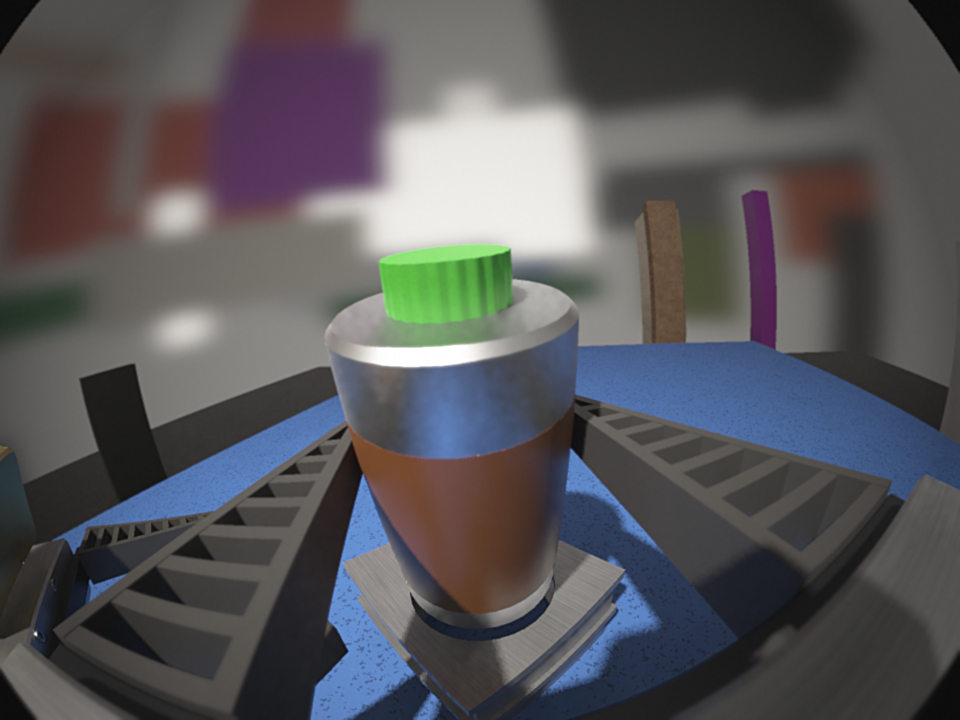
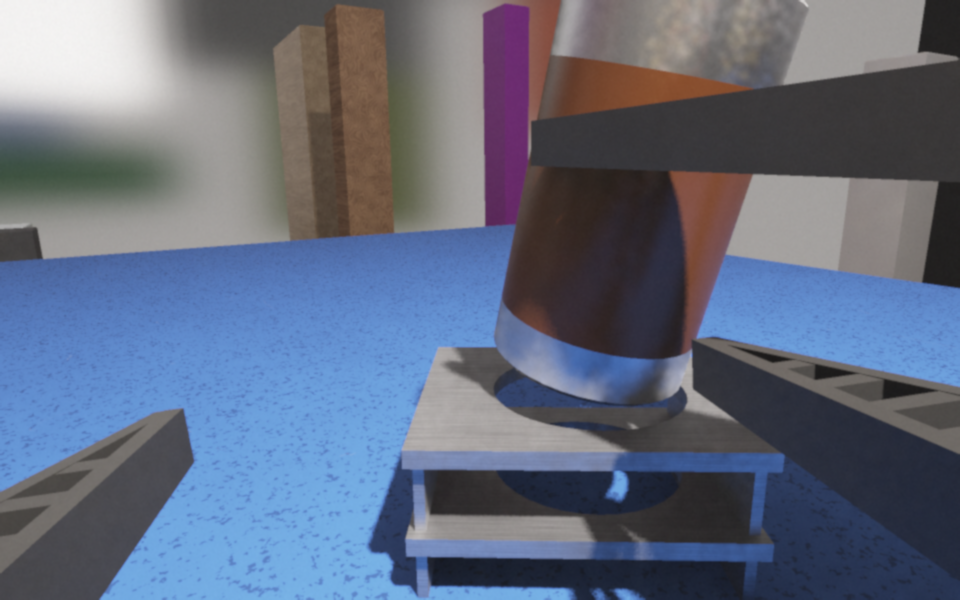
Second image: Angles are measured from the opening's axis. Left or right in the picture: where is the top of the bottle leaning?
Right
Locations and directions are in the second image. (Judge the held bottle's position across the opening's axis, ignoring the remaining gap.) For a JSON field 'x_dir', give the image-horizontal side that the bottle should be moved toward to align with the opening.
right
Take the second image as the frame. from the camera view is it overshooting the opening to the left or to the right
to the left
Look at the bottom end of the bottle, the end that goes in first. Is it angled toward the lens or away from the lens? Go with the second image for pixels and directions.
away
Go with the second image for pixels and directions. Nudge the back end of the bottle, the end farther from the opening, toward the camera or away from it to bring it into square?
Away from it
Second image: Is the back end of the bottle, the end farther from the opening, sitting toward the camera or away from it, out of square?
Toward the camera
